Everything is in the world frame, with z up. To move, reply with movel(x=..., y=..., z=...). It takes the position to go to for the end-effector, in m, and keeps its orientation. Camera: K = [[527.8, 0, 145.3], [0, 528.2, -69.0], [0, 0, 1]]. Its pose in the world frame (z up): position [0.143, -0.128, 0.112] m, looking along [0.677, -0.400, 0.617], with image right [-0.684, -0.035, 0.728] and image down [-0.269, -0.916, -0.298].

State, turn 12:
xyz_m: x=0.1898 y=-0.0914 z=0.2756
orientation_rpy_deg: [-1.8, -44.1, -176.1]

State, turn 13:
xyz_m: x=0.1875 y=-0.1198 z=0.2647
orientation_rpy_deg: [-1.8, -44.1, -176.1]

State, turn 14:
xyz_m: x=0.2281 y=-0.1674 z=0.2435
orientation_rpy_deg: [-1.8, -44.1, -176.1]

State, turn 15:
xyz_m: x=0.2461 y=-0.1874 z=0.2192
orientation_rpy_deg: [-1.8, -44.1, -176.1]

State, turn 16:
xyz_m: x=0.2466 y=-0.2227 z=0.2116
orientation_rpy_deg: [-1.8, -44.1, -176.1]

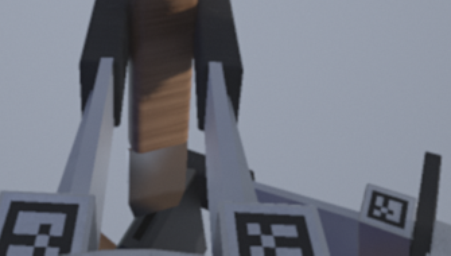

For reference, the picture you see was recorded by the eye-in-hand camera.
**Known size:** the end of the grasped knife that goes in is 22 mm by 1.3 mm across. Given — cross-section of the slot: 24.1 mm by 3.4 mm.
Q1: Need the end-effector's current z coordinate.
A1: 0.2116 m
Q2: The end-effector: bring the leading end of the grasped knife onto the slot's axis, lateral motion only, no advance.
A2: movel(x=0.2485, y=-0.2229, z=0.2110)
